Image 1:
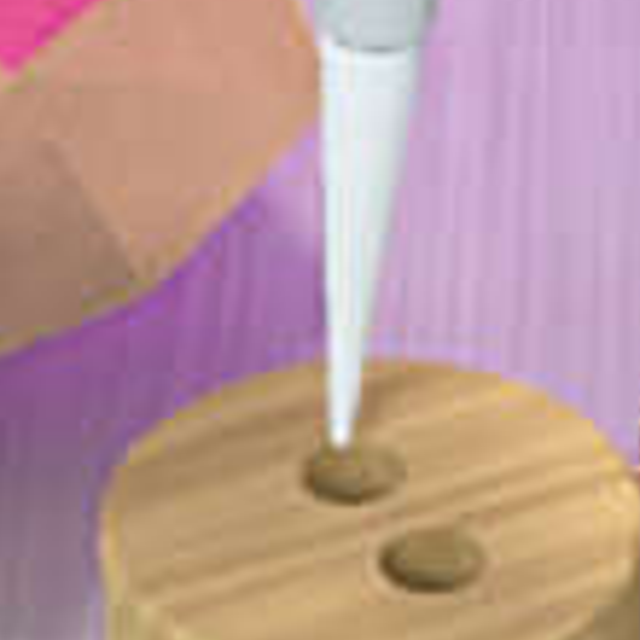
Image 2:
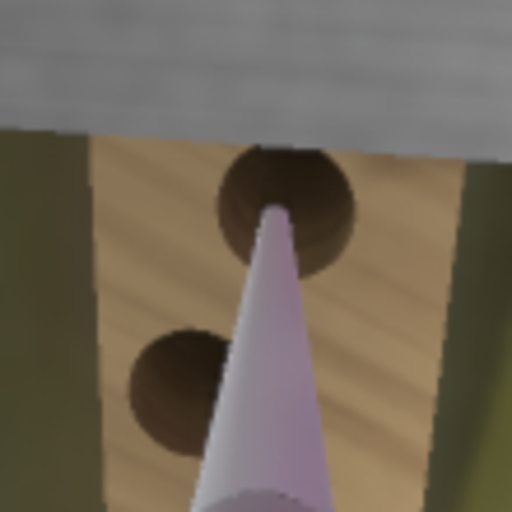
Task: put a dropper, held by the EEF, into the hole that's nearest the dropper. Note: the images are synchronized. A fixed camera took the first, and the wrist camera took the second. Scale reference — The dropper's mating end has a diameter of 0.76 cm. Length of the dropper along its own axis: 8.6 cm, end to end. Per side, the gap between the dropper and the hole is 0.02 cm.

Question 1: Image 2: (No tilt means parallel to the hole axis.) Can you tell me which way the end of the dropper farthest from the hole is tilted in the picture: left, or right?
Right

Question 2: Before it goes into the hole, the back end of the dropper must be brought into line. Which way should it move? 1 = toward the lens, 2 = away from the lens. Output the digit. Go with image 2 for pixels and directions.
1
